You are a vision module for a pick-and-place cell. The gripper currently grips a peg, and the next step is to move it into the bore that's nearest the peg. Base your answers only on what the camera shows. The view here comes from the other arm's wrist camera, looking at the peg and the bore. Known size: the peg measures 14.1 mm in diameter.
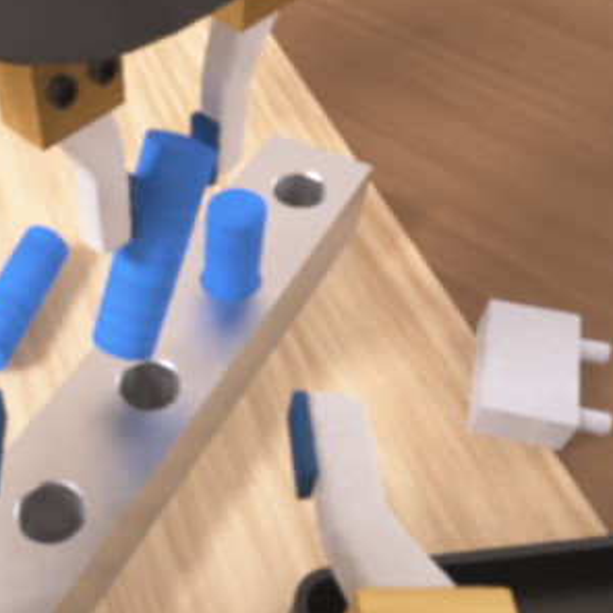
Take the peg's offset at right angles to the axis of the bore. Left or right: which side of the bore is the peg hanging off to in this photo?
left
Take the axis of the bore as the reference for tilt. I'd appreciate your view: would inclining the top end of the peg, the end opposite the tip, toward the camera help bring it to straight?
Yes
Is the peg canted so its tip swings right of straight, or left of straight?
Left
